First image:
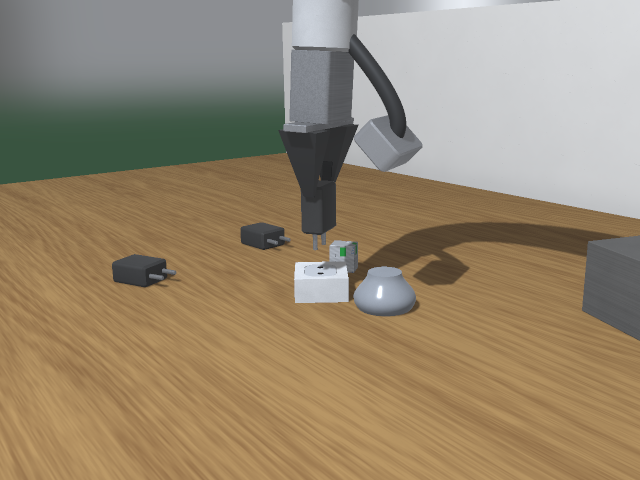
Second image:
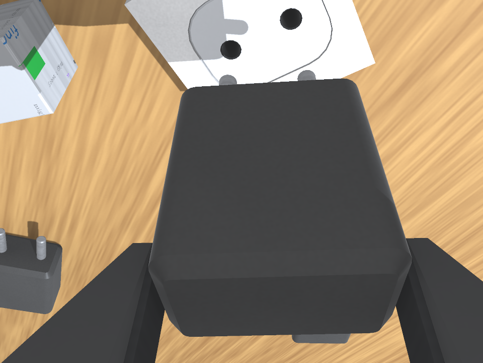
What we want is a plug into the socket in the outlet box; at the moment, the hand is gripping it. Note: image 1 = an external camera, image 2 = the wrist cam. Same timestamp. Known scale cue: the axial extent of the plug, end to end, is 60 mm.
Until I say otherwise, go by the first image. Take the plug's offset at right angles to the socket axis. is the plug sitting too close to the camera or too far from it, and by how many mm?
too close to the camera, 1.2 mm

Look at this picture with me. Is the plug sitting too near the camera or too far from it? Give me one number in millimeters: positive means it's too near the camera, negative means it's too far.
+1.2 mm
